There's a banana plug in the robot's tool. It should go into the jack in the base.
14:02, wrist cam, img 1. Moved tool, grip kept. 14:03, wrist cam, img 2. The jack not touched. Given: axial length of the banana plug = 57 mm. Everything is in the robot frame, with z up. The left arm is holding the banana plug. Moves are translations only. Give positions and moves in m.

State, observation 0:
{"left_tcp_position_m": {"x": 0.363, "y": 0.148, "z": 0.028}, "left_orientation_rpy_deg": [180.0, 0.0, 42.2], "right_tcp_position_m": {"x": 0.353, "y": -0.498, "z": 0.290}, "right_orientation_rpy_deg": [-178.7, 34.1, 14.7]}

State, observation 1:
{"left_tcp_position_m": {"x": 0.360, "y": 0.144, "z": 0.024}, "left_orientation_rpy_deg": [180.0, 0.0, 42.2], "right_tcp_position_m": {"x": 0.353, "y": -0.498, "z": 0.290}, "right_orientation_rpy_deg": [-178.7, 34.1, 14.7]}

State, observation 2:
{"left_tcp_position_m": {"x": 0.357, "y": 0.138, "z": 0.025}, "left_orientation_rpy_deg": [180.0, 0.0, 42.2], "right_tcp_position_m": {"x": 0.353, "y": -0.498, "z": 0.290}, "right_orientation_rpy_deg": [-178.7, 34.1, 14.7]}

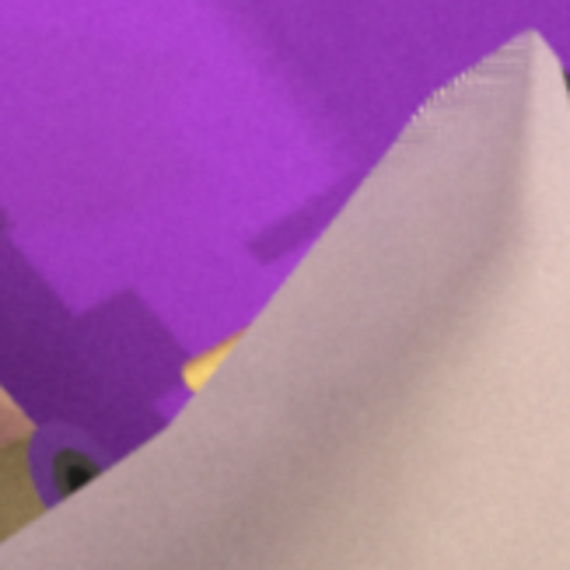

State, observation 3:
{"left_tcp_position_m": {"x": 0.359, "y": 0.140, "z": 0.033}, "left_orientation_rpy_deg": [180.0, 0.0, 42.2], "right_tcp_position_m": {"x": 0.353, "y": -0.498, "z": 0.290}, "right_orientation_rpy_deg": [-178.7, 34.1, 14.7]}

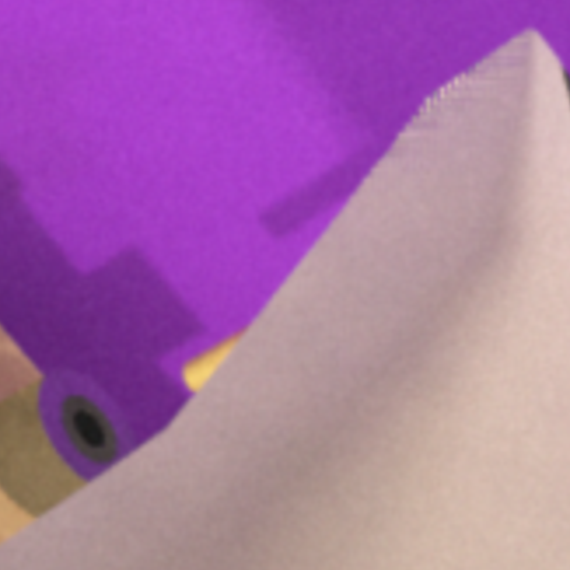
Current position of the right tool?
{"x": 0.353, "y": -0.498, "z": 0.290}
